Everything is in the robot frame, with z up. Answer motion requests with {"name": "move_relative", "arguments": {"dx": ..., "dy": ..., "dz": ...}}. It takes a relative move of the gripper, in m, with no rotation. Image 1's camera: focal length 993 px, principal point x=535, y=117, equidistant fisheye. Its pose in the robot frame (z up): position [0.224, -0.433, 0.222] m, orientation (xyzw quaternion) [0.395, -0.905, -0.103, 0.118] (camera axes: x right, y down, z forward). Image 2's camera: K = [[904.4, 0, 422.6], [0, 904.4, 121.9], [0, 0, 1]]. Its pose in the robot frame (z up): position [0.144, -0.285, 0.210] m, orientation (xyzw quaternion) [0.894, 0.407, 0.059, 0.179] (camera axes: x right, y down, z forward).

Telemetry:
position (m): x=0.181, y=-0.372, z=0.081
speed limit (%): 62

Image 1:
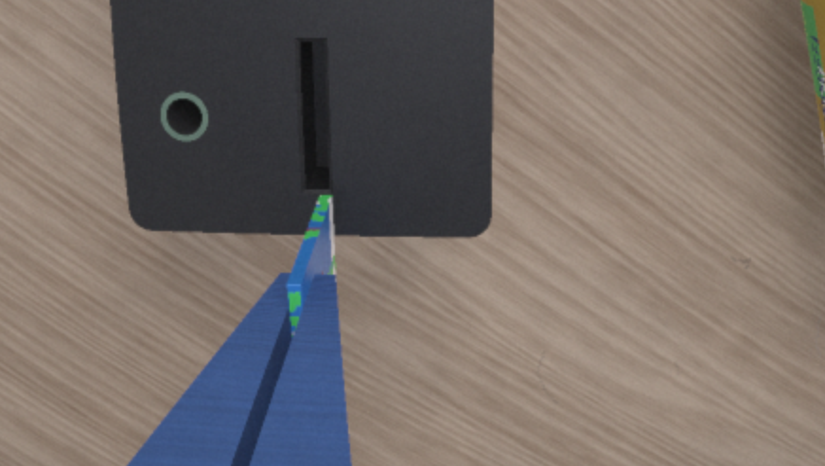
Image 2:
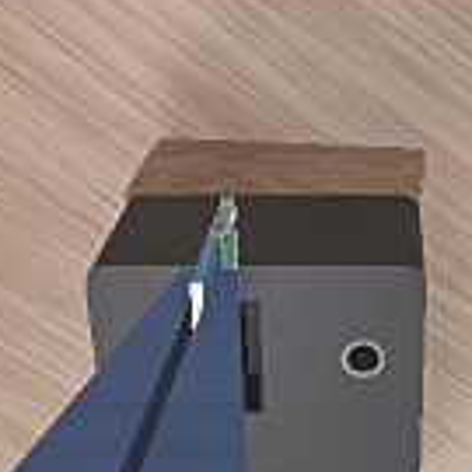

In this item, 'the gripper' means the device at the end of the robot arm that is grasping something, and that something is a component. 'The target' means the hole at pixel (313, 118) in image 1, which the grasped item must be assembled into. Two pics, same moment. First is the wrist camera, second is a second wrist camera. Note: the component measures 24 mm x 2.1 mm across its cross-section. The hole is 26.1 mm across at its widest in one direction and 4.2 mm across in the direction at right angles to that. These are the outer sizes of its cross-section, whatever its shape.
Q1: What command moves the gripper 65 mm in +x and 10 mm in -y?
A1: {"name": "move_relative", "arguments": {"dx": 0.065, "dy": -0.010, "dz": 0.000}}

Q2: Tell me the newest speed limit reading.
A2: 62%

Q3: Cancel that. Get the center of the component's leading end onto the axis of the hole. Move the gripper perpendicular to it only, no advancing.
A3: {"name": "move_relative", "arguments": {"dx": 0.019, "dy": -0.016, "dz": 0.000}}
